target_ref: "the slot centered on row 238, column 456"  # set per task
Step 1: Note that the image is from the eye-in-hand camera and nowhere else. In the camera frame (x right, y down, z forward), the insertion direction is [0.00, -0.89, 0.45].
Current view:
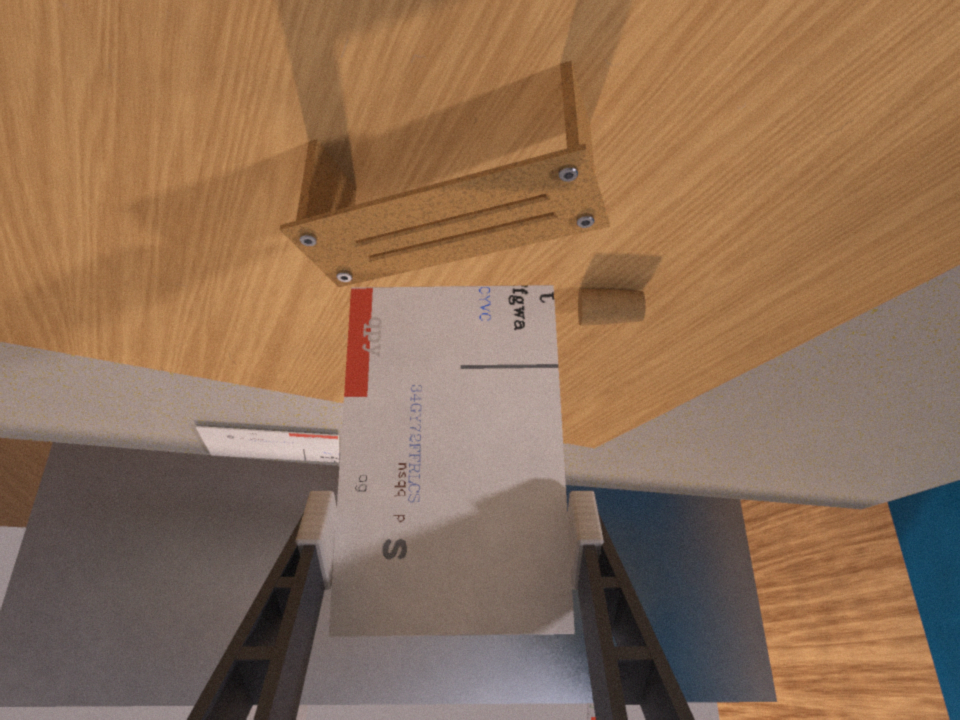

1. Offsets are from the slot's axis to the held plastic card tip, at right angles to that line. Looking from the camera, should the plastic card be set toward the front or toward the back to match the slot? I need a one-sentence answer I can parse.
It should be set toward the front.
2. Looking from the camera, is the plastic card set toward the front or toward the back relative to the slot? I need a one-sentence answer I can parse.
It is set toward the back.
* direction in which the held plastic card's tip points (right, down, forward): [-0.01, -0.93, 0.36]
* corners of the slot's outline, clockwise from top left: [370, 256], [549, 214], [550, 217], [372, 259]
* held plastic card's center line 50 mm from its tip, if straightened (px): [448, 467]
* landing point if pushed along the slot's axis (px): [453, 246]
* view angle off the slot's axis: 53°
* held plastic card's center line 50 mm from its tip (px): [452, 472]
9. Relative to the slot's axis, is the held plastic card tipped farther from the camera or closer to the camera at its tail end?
farther
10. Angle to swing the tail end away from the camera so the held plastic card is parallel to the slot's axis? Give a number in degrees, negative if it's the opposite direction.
-6
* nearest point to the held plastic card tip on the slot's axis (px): [455, 278]
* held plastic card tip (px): [452, 286]
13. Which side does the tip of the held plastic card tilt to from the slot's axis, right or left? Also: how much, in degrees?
left, 1°
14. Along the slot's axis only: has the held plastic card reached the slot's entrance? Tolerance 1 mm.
no
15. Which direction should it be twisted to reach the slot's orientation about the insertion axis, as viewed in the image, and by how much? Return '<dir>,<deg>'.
counterclockwise,21
